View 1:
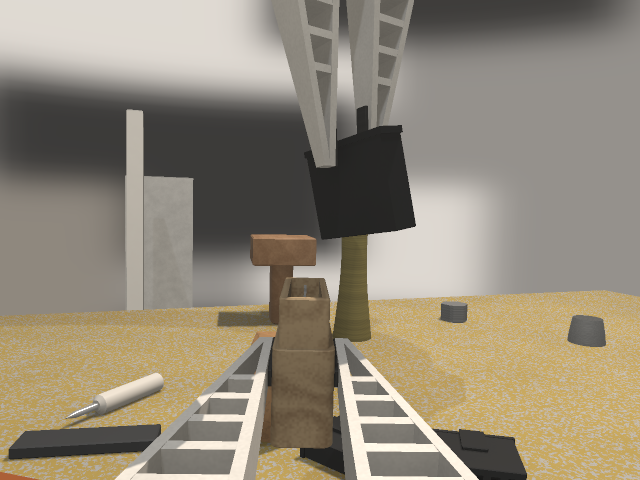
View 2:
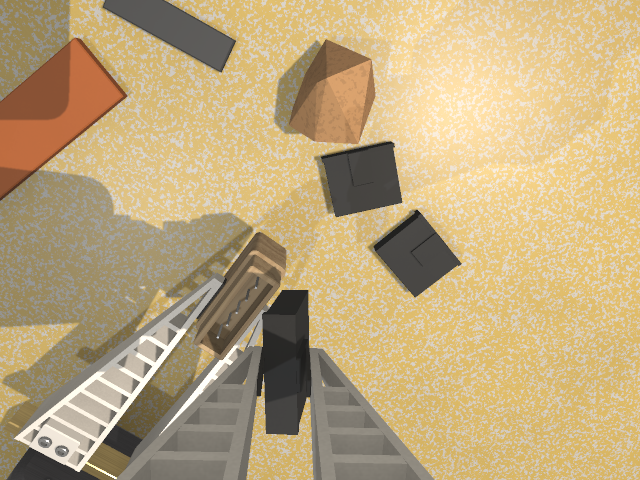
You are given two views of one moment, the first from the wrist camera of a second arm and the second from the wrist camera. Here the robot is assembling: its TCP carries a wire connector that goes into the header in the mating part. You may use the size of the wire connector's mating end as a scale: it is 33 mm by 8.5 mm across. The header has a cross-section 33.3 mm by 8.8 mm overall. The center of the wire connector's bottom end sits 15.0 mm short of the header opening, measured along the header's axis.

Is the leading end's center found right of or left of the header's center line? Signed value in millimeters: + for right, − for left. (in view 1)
17
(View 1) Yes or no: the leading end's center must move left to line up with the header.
Yes
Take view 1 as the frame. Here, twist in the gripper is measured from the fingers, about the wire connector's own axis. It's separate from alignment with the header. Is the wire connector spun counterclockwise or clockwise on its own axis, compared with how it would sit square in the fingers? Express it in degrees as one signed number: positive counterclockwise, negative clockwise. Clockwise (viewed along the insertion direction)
4
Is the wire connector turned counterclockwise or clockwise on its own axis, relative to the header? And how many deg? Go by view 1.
Counterclockwise, 38°
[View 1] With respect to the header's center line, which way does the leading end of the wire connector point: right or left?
Right
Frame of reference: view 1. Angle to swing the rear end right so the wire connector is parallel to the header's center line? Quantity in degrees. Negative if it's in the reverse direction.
12
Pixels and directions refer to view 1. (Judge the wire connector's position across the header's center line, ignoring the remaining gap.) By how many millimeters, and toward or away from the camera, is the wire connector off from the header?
13 mm away from the camera.
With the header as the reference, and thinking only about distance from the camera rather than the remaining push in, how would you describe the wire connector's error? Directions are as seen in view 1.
Further from the camera than the target
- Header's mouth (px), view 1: (305, 286)
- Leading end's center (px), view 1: (365, 233)
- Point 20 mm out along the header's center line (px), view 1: (306, 216)
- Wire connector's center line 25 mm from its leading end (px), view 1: (351, 153)
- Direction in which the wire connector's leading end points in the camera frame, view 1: [0.18, 0.98, 0.05]
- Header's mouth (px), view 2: (236, 314)
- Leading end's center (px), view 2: (296, 338)
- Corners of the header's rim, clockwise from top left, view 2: (252, 272), (273, 286), (220, 355), (199, 342)
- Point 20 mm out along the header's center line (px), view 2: (228, 342)
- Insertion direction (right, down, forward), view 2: [-0.04, -0.29, 0.96]
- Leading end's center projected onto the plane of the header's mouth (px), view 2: (296, 318)
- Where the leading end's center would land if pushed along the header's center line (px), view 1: (364, 282)
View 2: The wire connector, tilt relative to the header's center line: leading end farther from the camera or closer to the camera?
Farther
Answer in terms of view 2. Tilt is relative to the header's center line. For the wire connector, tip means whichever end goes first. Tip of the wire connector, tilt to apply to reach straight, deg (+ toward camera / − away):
7°
